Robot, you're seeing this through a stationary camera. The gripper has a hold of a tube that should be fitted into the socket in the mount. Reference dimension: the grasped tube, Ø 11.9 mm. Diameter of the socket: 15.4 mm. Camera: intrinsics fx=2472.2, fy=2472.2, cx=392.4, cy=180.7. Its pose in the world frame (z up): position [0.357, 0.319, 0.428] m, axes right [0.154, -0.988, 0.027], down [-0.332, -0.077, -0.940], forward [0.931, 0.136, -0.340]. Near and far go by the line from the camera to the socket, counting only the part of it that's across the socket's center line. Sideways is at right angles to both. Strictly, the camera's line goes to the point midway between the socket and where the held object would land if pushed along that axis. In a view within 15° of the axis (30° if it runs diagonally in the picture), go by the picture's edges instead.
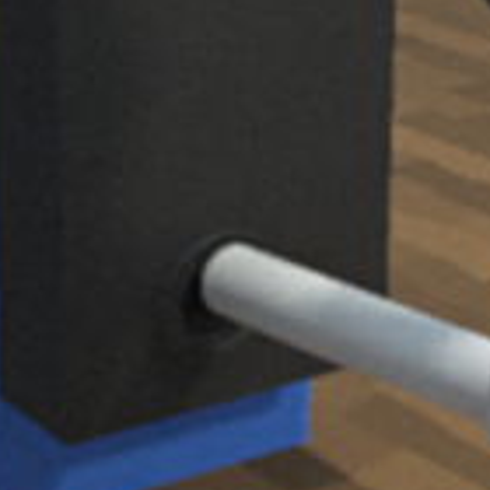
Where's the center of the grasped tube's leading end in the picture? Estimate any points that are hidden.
(232, 280)
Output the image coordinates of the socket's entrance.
(223, 301)
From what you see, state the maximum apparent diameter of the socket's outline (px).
92
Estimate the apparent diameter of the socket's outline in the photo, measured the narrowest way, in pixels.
70
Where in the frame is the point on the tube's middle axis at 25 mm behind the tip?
(319, 315)
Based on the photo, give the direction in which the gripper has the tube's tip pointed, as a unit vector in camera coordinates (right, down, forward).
[-0.61, -0.19, 0.77]
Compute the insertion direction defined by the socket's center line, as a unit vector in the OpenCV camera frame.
[-0.60, -0.29, 0.75]
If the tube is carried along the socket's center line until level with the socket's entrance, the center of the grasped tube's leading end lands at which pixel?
(223, 275)
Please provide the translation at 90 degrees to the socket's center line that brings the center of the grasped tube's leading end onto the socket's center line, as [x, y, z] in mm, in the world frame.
[0.0, 0.0, -4.9]
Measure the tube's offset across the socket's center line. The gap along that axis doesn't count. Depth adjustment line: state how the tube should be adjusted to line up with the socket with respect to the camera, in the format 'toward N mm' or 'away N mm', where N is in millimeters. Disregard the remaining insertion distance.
away 3 mm
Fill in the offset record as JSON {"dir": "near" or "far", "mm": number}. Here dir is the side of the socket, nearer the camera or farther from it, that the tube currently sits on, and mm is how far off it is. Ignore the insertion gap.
{"dir": "near", "mm": 3}
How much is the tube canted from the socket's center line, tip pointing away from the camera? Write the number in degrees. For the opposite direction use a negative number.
3
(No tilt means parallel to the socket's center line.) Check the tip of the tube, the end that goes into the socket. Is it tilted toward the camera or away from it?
Away from it
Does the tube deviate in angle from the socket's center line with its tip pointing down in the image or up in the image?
down
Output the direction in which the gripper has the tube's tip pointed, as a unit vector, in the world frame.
[0.69, 0.72, -0.10]
